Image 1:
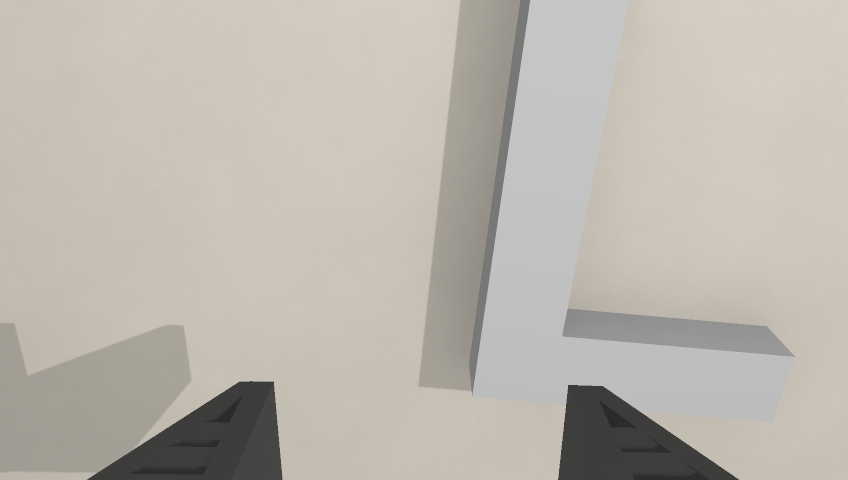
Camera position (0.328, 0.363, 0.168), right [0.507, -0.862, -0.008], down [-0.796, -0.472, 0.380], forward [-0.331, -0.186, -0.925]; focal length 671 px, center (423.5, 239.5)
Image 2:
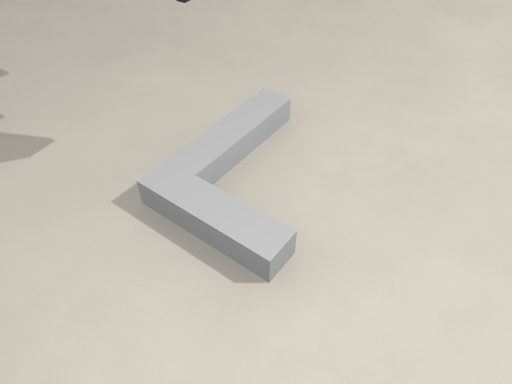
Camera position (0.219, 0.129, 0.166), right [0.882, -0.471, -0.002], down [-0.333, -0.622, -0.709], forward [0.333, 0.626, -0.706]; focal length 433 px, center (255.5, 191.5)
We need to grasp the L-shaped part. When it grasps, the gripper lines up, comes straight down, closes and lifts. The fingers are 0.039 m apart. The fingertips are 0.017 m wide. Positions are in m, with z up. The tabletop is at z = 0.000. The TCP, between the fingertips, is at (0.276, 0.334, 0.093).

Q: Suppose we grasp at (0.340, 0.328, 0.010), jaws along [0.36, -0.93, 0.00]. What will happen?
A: It's held firmly, and lifts cleanly.
